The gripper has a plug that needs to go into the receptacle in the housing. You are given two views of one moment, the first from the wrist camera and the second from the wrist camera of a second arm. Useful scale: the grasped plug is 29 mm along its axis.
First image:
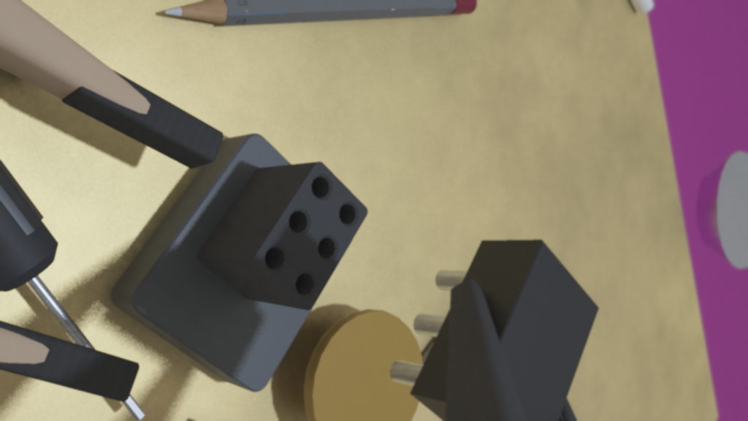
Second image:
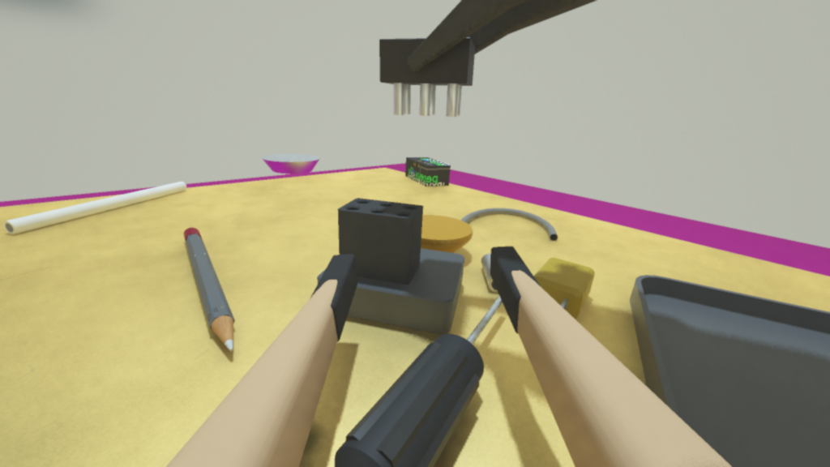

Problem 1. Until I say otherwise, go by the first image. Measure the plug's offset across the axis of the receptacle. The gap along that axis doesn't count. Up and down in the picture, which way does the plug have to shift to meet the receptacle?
Up

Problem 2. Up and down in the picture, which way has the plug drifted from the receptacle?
Down

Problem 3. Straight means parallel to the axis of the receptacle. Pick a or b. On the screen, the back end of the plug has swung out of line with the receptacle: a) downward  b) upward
b

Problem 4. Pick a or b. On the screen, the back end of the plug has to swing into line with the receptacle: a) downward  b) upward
a

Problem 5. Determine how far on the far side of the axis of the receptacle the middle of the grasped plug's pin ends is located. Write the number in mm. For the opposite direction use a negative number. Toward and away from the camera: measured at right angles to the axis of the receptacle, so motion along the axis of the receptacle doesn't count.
8

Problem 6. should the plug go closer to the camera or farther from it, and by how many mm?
closer to the camera, 8 mm
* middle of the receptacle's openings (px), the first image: [314, 235]
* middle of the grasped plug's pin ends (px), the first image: [436, 337]
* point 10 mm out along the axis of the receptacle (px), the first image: [336, 236]
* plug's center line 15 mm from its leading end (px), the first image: [486, 344]
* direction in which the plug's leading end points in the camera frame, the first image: [-0.65, 0.04, 0.76]
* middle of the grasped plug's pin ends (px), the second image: [427, 115]
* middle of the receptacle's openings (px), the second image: [382, 207]
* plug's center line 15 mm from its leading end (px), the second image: [428, 79]
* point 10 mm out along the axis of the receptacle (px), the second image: [382, 186]
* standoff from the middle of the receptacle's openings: 41 mm
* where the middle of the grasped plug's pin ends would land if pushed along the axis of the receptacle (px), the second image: [422, 201]
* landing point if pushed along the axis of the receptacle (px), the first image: [328, 317]

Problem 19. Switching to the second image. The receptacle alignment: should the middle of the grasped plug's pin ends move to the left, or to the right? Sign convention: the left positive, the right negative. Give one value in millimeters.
19

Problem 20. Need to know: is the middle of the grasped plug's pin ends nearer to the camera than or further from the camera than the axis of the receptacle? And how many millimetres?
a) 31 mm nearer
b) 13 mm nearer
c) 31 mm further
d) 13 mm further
d

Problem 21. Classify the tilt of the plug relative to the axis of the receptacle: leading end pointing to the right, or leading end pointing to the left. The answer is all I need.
right

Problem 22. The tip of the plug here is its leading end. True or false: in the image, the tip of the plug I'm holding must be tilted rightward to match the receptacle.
False
